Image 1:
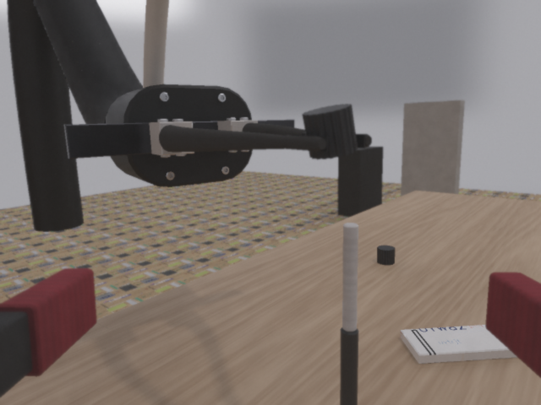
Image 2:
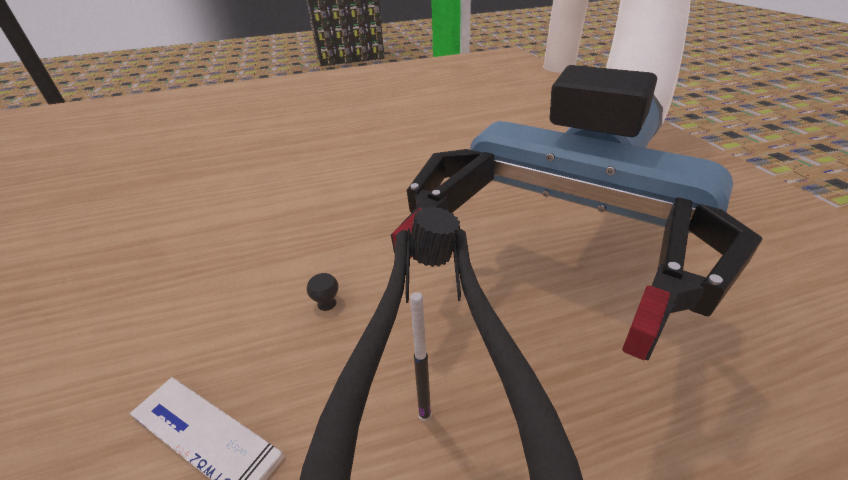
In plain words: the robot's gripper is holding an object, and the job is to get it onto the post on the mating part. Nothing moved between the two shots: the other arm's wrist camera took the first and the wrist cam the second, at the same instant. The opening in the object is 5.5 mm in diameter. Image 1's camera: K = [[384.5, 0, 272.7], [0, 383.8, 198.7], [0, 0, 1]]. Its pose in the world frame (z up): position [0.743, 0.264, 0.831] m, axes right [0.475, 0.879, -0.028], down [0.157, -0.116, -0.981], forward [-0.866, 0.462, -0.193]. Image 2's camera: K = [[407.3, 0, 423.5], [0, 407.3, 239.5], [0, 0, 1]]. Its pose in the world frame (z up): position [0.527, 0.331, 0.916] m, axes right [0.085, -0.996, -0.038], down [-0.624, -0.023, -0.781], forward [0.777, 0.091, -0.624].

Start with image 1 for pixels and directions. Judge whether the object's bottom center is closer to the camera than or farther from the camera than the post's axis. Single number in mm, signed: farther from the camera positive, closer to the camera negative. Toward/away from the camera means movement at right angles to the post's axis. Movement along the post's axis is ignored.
-2.5
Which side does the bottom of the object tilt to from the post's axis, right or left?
right
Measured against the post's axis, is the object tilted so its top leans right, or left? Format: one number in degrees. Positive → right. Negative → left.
-9
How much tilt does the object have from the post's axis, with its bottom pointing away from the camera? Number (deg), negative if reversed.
9
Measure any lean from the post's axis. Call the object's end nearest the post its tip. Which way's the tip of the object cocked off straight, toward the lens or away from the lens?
Away
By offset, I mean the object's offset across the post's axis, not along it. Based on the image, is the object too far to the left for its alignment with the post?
Yes
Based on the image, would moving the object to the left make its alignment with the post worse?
Yes
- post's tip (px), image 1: (350, 224)
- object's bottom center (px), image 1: (333, 152)
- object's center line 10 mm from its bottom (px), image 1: (328, 122)
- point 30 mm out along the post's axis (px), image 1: (351, 137)
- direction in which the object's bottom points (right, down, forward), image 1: [0.20, 0.93, 0.31]
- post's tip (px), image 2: (416, 296)
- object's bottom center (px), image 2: (429, 251)
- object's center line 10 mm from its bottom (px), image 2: (435, 230)
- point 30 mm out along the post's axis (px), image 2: (412, 238)
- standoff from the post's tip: 25.1 mm
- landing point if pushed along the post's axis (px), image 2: (431, 299)
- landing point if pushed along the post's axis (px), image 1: (333, 225)
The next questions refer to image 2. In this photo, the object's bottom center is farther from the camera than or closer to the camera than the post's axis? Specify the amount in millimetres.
2.5 mm closer
